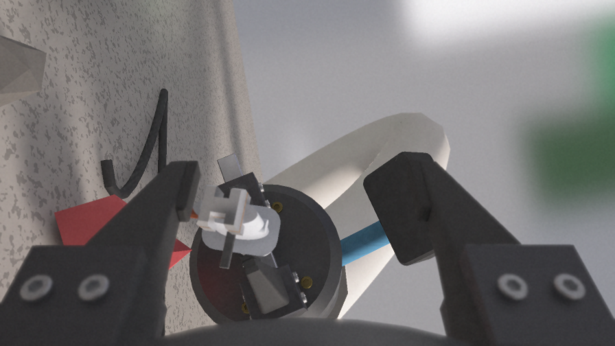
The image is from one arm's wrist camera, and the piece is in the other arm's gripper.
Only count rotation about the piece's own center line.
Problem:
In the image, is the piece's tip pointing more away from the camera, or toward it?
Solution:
Toward
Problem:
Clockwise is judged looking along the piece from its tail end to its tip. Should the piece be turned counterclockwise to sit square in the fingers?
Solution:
No
